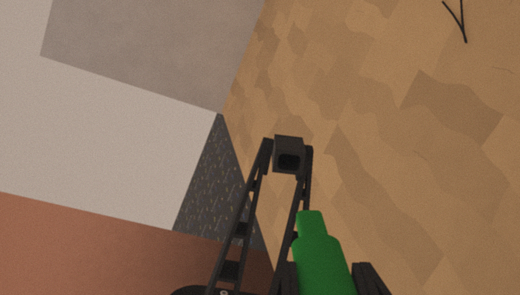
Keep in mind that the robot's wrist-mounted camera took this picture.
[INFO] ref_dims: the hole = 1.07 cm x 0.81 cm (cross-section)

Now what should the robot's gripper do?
Twist the gripped part 7 degrees clockwise, as seen from its tail end. Shift the gripped part 4.5 mm left and 1.6 mm toward the camera. Then push it straight in.
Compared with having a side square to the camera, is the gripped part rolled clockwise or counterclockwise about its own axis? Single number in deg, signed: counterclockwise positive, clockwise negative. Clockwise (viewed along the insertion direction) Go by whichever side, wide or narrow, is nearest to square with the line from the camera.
-14
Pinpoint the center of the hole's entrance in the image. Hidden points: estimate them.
(289, 162)
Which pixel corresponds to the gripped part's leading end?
(308, 218)
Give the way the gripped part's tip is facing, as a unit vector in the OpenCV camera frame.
[-0.03, -0.36, 0.93]
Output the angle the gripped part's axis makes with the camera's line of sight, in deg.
31
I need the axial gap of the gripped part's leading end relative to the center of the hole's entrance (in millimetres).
53.4
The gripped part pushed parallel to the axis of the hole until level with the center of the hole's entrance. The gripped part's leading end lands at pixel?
(298, 164)
